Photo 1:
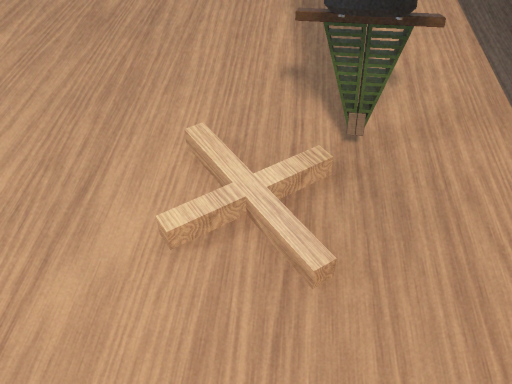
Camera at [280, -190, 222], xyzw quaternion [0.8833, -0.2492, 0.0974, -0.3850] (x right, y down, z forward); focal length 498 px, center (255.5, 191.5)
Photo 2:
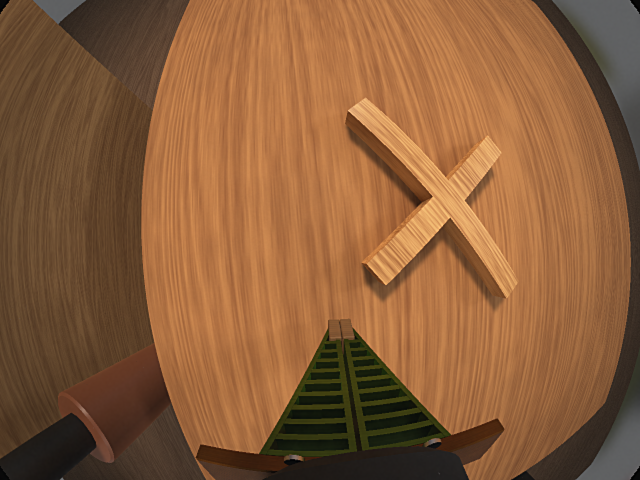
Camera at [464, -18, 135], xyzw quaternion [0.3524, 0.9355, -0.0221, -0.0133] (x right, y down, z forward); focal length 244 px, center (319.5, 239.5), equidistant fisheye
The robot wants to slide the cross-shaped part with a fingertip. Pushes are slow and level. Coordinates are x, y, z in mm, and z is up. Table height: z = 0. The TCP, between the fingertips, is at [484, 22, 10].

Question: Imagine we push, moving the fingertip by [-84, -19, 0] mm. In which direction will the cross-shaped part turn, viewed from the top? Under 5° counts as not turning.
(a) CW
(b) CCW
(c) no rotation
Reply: a

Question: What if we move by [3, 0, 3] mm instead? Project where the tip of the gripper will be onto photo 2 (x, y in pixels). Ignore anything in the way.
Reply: [335, 339]

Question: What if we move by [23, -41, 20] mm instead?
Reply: [244, 314]

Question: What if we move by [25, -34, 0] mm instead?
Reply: [261, 316]

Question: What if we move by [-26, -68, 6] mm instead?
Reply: [288, 201]
